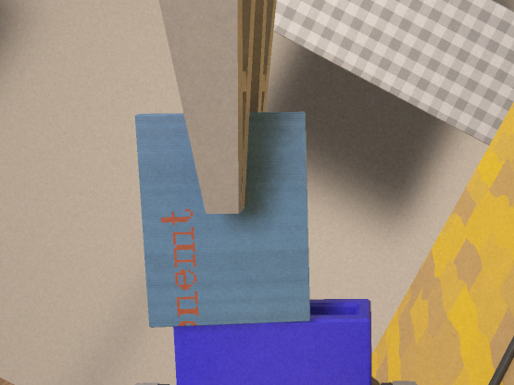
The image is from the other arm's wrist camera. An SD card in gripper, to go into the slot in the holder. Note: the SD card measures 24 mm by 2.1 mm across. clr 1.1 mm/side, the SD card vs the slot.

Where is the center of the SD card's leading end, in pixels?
(231, 322)
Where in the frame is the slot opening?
(276, 308)
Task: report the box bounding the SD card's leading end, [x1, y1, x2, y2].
[149, 316, 310, 328]
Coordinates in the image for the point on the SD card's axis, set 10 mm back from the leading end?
(228, 259)
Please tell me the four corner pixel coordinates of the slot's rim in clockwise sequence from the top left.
(199, 304), (356, 303), (355, 313), (192, 314)
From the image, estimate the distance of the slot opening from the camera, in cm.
9.5 cm
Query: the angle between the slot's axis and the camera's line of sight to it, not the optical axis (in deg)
68 deg
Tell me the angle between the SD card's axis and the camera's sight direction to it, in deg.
67 deg
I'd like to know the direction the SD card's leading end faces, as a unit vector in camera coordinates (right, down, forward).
[0.01, 0.99, 0.15]
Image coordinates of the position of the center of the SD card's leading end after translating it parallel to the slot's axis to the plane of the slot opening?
(231, 323)
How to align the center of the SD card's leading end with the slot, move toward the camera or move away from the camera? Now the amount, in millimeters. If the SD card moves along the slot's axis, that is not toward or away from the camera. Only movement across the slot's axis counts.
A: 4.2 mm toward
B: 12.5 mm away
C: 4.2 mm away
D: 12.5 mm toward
C
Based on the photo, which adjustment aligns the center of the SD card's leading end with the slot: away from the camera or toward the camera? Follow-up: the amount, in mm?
Away, 4.2 mm
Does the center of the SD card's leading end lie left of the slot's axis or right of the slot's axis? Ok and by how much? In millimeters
Left, 7.0 mm
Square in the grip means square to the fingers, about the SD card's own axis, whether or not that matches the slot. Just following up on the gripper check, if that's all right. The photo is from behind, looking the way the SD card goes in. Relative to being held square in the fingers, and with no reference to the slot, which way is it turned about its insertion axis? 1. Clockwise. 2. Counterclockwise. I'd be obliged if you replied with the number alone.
2
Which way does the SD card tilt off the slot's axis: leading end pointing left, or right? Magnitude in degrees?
0 deg
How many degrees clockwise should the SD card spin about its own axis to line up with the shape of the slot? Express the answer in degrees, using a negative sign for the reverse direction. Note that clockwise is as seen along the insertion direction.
+4
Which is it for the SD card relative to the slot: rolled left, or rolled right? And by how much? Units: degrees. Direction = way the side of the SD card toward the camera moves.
Right, 4 deg
